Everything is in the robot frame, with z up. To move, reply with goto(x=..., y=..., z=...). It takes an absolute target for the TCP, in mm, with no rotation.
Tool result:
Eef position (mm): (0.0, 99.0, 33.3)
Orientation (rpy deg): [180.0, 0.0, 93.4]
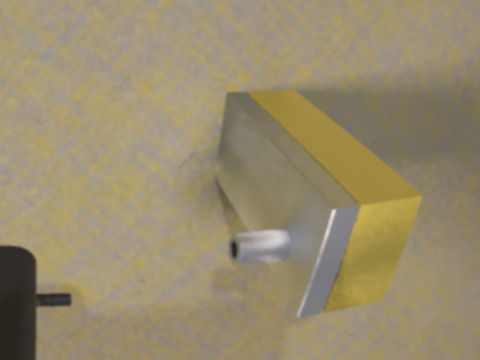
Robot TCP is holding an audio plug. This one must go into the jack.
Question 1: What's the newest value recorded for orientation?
[180.0, 0.0, 93.4]
